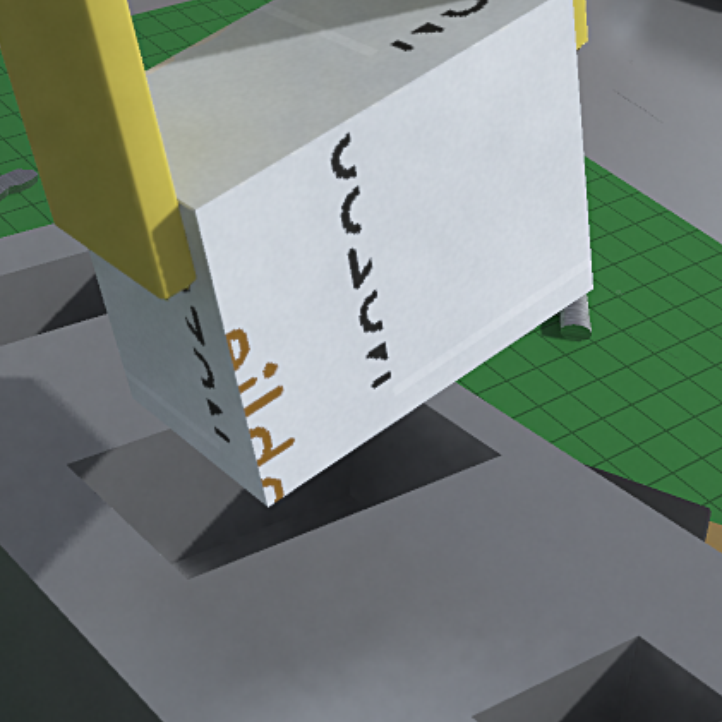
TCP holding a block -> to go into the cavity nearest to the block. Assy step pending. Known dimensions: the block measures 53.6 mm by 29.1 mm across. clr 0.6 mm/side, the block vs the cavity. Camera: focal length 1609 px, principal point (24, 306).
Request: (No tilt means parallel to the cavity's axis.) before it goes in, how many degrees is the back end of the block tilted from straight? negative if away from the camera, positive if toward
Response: +10°
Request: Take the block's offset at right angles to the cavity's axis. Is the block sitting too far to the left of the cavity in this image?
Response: No
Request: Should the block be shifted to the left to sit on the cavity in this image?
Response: Yes
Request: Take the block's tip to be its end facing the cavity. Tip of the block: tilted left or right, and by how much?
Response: Right by 12°
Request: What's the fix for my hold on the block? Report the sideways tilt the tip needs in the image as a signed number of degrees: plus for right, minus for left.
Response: -12°
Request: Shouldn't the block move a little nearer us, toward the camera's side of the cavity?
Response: No
